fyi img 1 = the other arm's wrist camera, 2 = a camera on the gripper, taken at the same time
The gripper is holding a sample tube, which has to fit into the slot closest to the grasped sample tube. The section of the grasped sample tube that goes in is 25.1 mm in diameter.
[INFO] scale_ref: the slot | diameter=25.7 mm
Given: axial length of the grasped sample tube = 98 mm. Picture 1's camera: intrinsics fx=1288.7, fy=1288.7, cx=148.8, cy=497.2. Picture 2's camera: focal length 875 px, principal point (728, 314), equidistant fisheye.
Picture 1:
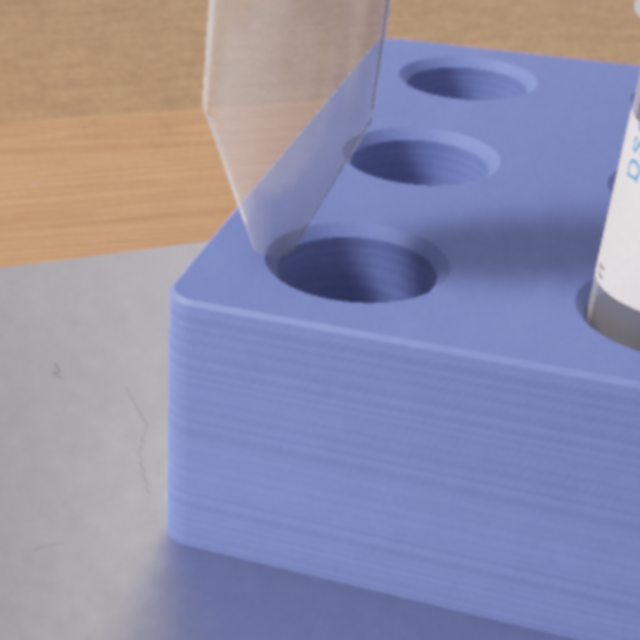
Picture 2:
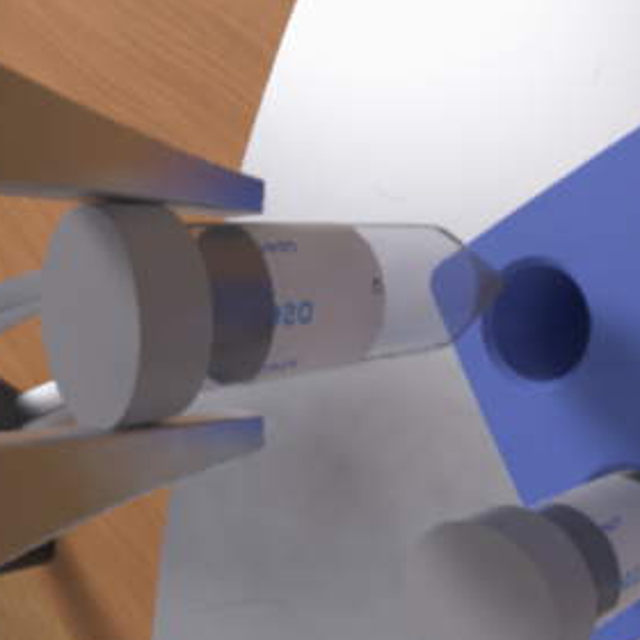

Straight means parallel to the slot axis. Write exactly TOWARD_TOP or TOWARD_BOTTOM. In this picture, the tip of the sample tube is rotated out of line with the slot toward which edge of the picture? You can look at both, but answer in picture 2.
TOWARD_TOP
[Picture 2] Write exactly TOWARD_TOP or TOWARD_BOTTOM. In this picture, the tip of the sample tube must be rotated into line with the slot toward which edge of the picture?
TOWARD_BOTTOM
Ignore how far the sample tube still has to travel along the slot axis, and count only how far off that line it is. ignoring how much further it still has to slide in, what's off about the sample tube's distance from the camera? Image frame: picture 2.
it's too far
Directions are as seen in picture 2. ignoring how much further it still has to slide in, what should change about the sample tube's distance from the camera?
make it closer
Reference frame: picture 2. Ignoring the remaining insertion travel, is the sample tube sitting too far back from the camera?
Yes.
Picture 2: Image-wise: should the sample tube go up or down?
Down
